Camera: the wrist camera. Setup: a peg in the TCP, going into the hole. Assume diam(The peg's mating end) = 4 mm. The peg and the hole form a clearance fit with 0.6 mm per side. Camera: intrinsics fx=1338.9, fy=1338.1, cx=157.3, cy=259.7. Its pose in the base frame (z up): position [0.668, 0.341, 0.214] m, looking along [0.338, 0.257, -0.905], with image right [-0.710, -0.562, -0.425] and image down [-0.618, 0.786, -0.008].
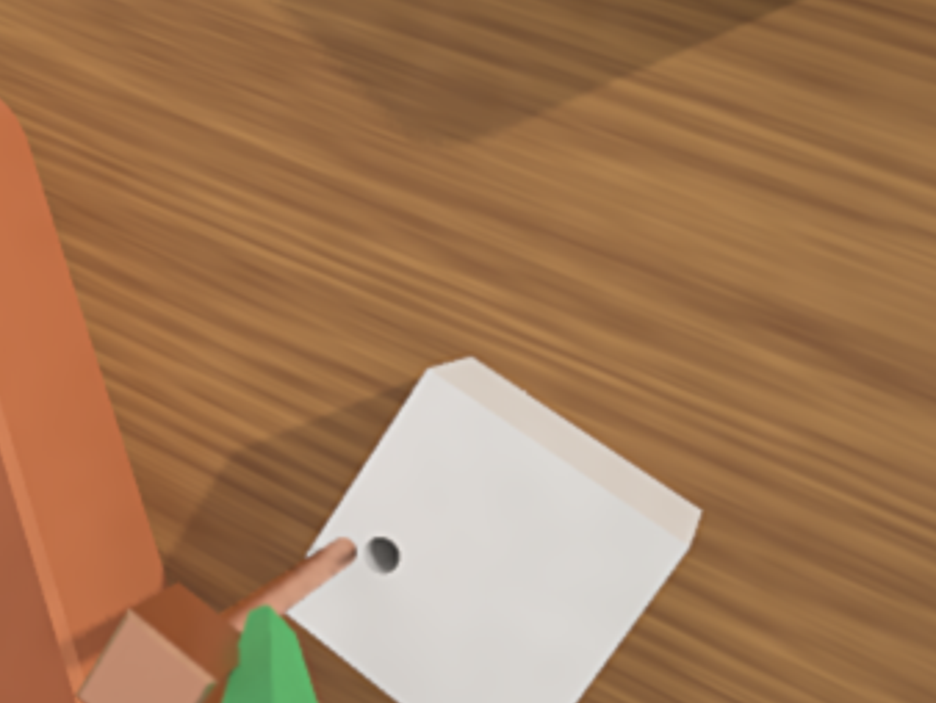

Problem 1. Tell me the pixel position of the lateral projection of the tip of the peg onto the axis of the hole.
(373, 560)
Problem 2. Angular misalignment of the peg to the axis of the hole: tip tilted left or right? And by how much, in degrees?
Left, 2 deg
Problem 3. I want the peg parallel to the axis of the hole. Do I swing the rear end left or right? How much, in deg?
Left, 2 deg
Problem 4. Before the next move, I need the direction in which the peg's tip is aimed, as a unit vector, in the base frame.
[0.02, 0.02, -1.00]
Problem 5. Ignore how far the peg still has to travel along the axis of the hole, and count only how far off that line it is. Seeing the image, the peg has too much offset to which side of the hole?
The left
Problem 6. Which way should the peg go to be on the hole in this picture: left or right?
right
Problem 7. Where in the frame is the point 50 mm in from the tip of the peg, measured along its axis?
(214, 640)
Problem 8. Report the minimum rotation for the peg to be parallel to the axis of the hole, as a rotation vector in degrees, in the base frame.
[-1, 1, 0]
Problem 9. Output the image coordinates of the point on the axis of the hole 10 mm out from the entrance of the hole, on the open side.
(361, 569)
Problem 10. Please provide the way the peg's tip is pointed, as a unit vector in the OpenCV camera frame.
[0.40, 0.01, 0.92]
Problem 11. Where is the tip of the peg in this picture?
(343, 551)
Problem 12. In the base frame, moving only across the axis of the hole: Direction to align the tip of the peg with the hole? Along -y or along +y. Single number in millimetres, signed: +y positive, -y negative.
-2
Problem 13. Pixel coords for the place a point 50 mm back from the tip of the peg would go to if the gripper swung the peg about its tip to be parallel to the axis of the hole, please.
(201, 641)
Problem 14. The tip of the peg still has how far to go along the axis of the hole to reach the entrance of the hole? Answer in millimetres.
4 mm
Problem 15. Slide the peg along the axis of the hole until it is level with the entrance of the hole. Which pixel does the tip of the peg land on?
(352, 545)
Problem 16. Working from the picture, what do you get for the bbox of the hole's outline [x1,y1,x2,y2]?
[363, 536, 400, 574]
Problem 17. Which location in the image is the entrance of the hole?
(381, 555)
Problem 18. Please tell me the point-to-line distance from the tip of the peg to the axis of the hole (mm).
4 mm
